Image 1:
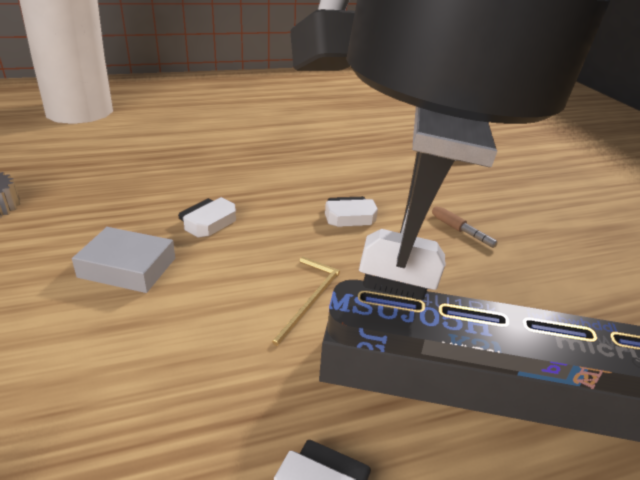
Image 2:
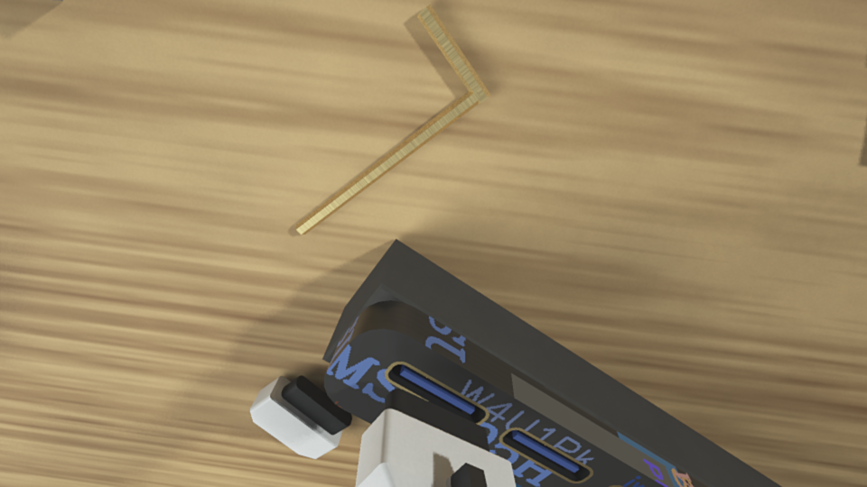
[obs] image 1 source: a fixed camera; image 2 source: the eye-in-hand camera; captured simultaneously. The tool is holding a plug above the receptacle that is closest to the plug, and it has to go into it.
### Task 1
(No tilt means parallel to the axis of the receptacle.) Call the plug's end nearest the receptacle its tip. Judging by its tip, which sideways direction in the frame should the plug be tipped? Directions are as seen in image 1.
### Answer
Right
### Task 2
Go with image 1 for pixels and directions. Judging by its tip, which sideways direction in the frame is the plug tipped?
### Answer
Left
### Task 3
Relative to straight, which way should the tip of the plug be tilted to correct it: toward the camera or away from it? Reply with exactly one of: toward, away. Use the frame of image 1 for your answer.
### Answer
away
